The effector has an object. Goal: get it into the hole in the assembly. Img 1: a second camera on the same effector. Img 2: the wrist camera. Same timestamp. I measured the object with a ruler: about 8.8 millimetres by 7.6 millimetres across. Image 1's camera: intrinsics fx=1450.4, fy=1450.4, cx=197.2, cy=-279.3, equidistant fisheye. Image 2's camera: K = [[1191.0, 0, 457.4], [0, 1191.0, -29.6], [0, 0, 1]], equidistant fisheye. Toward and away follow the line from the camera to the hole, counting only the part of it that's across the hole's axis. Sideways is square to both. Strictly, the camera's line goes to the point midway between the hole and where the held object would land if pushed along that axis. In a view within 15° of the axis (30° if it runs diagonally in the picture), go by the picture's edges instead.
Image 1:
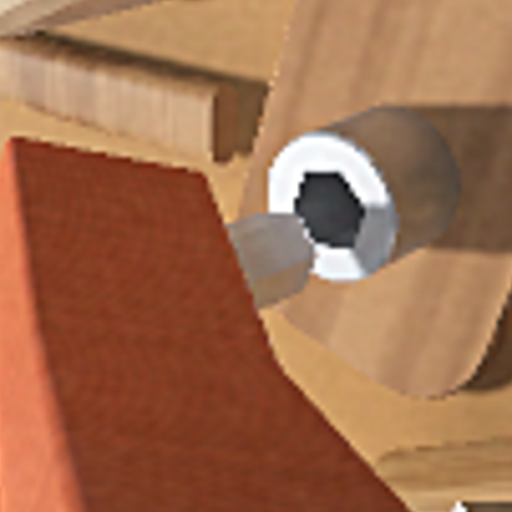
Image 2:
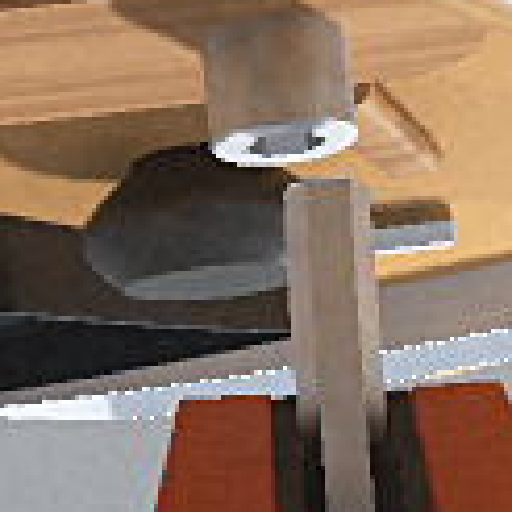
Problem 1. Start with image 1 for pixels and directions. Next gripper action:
Tilt the object's rear end 4° away from the camera, pivoting on its tip. Shift the object 1.8 mm up in the image and 3.2 mm toward the camera. Then push it straight in.
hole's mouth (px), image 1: [328, 209]
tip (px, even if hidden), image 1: [284, 250]
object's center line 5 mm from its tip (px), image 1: [252, 263]
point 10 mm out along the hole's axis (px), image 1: [262, 239]
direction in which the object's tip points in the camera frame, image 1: [0.63, 0.04, 0.77]
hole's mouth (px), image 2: [285, 145]
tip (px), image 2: [326, 185]
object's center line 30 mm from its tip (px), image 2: [346, 479]
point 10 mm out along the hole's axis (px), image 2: [297, 239]
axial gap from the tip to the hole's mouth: 4.6 mm
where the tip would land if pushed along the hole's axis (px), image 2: [320, 142]
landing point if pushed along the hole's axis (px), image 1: [313, 236]
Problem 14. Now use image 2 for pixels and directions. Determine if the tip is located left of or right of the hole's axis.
right
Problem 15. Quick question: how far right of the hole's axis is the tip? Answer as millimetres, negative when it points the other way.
3.6
